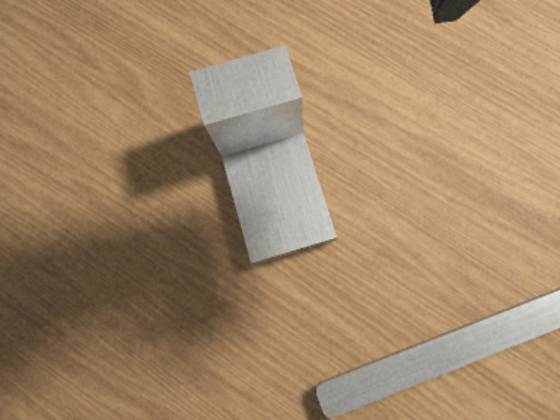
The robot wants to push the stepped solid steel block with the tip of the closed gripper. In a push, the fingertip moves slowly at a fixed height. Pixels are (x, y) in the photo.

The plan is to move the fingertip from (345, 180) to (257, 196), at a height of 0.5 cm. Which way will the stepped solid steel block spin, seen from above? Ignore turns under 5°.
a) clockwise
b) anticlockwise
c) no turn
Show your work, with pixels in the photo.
In the photo, it goes mostly left.
The center of mass is at (260, 137). Projected to the push's height, it's at (263, 148).
The push's line passes below the center of mass.
Pushing left, below the center of mass, turns it clockwise.
Answer: a
